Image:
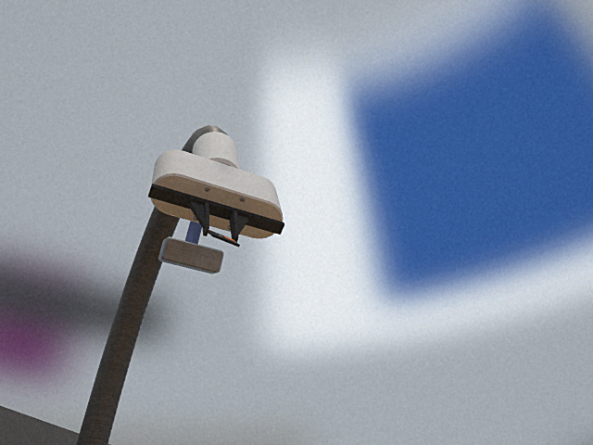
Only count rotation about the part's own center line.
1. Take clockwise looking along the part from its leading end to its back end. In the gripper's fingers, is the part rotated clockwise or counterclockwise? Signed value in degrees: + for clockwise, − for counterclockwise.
6

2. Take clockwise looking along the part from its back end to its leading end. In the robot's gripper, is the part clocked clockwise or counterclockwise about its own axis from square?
Counterclockwise

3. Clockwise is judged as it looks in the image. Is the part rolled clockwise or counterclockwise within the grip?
Clockwise
